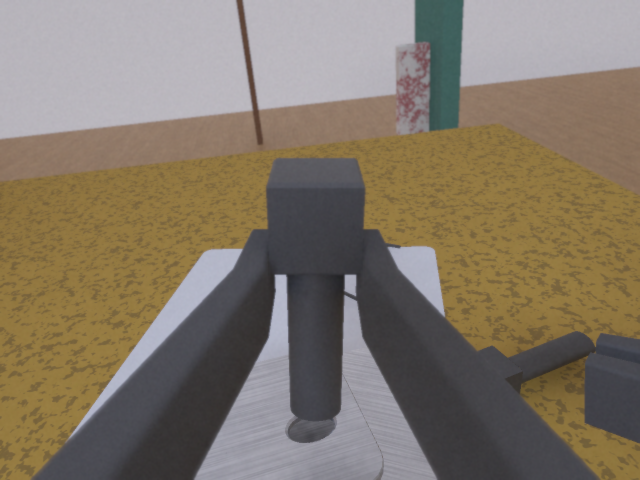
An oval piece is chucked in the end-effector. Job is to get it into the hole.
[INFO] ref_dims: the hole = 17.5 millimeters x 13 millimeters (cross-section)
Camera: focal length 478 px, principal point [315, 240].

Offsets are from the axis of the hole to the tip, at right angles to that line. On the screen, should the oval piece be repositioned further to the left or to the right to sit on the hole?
It should be repositioned further to the left.
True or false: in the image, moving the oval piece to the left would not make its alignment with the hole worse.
True
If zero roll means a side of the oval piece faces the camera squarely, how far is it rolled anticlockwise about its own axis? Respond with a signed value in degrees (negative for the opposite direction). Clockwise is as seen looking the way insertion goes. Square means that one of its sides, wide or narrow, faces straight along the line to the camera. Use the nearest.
0.0
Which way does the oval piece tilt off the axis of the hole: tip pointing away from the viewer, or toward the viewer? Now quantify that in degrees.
toward, 1.0°
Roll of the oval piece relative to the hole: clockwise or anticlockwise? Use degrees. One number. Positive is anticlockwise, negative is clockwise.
-16.0
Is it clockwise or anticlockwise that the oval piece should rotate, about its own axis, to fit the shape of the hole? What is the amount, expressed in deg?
anticlockwise, 16.0°
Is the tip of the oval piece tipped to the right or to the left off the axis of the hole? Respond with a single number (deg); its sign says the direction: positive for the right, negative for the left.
-5.4
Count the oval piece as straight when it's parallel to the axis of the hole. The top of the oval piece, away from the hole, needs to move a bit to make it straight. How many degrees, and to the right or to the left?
5.4° to the left
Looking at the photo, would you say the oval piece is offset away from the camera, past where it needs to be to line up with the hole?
No
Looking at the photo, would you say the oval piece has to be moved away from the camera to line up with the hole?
Yes
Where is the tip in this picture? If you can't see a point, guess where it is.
[315, 407]
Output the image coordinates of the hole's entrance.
[311, 425]
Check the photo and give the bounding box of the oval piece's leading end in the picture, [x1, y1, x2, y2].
[290, 393, 340, 421]
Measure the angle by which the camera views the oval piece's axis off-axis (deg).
45.5°
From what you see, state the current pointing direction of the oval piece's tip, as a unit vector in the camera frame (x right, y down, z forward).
[0.00, 0.90, 0.43]
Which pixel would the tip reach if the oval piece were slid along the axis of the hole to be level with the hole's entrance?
[321, 452]
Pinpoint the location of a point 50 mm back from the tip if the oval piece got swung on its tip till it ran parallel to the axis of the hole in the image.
[298, 272]
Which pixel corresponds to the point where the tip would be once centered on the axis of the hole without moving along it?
[305, 381]
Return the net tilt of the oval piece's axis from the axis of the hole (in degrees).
5.5°
